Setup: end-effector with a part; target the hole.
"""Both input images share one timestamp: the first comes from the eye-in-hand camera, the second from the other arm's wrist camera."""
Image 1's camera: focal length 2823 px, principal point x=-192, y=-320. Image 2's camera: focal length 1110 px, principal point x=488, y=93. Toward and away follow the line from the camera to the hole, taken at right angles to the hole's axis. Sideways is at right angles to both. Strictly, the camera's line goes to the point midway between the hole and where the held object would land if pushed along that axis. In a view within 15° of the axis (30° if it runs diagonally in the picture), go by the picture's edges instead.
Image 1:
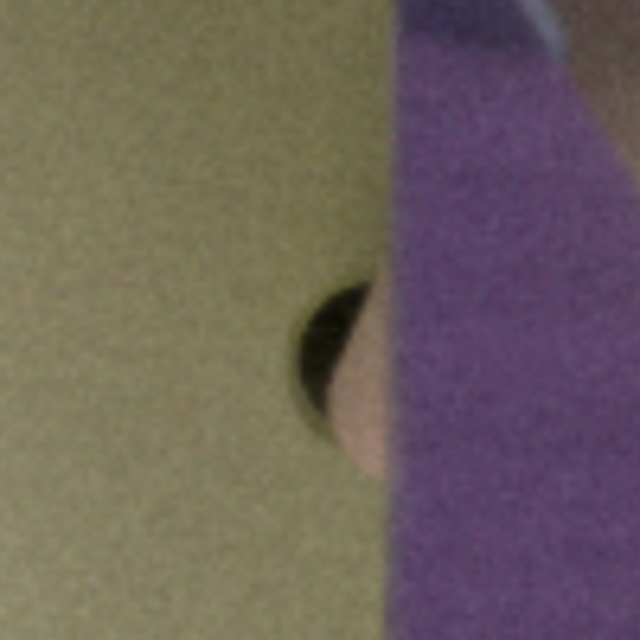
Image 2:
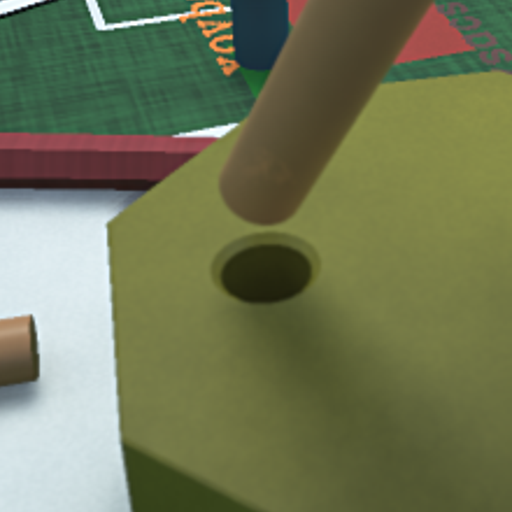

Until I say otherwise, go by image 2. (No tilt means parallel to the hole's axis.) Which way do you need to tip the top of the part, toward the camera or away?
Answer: away

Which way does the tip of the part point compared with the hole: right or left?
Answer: Left
